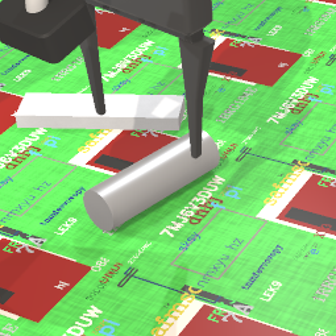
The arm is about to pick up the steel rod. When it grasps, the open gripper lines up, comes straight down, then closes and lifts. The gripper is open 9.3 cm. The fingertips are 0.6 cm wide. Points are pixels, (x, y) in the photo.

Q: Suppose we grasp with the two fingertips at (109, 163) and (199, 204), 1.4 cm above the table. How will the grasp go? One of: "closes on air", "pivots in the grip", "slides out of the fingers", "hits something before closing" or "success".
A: success
